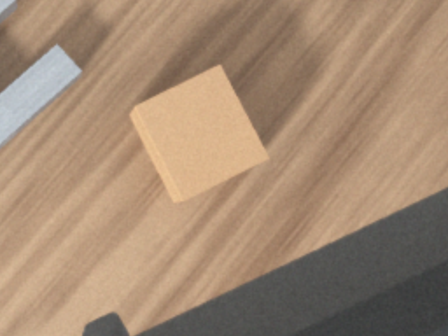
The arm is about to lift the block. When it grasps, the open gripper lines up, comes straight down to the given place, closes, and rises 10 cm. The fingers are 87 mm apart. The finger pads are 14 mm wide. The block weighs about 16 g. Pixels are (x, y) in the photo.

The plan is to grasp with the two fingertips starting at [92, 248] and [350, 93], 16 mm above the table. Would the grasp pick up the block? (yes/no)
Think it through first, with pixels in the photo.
Way in: clear.
The fingers overlap it by 6 mm from their tips.
Width at the pads: 26 mm
Once gripped, the pads press on it head-on.
Weight: about 16 g
Center of mass: [196, 135], 12 mm horizontally from the middle of where it's gripped
The pads can hold that.
Answer: yes
